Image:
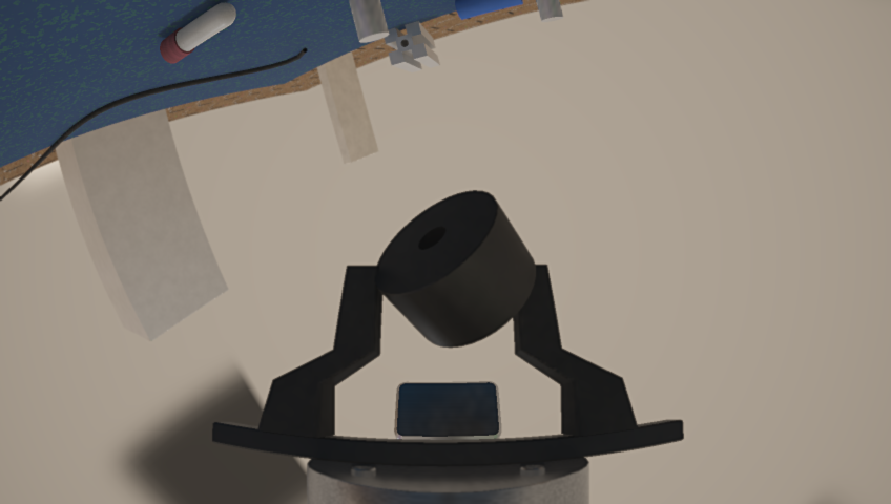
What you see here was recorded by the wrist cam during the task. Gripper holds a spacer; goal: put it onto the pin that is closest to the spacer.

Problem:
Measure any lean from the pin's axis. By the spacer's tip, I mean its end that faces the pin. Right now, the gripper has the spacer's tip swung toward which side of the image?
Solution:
Left
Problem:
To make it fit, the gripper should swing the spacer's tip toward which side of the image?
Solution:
Right
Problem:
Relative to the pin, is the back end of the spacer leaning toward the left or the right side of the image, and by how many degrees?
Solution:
Toward the right side, 21 degrees
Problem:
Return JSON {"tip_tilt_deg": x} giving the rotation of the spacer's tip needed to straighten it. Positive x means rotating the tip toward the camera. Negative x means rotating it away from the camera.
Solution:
{"tip_tilt_deg": -9}
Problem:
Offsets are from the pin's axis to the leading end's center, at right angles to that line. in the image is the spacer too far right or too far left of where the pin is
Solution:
too far right
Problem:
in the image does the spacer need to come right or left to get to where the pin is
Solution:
left
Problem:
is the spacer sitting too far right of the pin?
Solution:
yes
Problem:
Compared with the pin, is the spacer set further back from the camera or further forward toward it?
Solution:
Further forward
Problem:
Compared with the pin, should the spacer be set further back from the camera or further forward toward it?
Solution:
Further back
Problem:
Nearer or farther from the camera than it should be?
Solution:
nearer
